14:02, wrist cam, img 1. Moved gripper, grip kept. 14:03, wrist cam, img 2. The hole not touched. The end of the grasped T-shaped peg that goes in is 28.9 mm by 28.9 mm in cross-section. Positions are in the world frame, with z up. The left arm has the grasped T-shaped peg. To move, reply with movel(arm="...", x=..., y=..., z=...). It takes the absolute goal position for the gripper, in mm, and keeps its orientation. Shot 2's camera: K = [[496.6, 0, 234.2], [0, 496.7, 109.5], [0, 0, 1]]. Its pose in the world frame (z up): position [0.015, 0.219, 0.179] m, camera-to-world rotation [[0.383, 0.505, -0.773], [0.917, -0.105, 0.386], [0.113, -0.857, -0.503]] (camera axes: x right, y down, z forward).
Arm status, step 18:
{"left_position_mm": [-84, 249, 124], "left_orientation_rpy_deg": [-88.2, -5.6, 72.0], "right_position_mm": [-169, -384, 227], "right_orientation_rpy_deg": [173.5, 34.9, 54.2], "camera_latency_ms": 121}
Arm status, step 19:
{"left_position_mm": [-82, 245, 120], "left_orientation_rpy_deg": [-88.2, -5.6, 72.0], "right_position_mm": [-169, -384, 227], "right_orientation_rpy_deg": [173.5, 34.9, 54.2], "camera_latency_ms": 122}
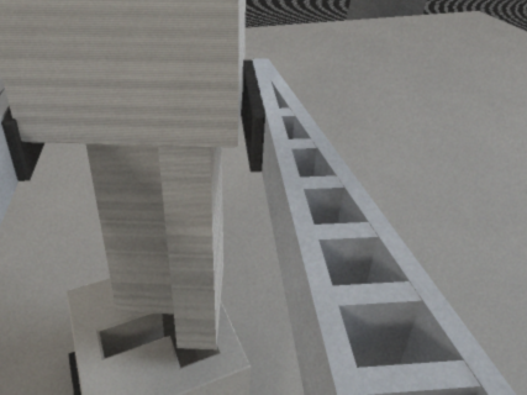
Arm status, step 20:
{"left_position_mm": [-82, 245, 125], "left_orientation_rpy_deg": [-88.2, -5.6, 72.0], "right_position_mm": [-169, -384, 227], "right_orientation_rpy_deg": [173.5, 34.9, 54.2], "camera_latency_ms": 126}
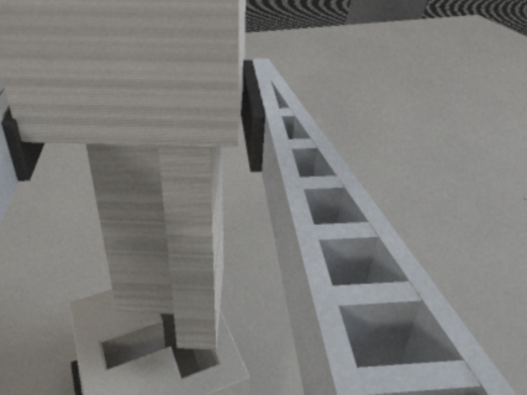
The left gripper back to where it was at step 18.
movel(arm="left", x=-84, y=249, z=124)

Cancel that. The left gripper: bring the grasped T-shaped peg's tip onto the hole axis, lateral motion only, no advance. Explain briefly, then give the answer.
Now at [-82, 245, 125]
Move by [0, -6, -1]
x: -82 + 0 = -82
y: 245 - 6 = 239
z: 125 - 1 = 124
Final answer: movel(arm="left", x=-82, y=239, z=124)

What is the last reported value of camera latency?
126 ms

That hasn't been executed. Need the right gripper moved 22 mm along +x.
movel(arm="right", x=-147, y=-384, z=227)
